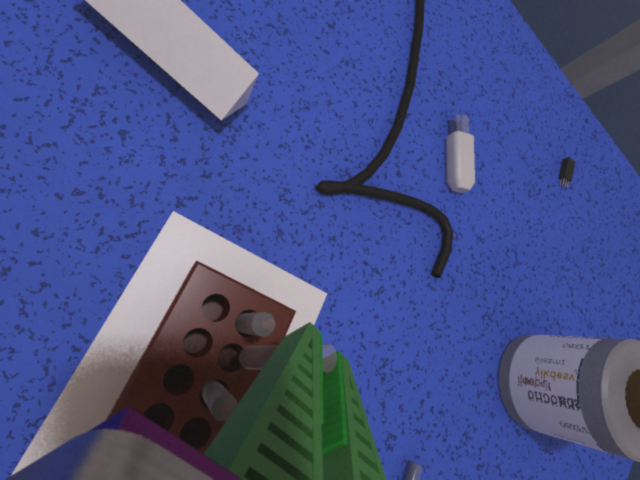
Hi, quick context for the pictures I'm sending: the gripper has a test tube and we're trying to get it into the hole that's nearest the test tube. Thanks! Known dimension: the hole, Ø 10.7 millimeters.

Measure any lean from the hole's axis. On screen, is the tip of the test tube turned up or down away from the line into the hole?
down

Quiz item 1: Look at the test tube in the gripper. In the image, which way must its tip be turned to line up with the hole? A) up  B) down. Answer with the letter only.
A

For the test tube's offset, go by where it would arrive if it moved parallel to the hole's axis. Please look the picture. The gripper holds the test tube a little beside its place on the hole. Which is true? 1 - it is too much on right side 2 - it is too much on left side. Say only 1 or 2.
1

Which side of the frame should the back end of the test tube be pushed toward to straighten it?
Left

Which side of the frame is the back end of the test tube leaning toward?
Right

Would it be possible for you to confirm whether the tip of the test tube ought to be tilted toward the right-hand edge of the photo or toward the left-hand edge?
It ought to be tilted toward the right-hand edge.
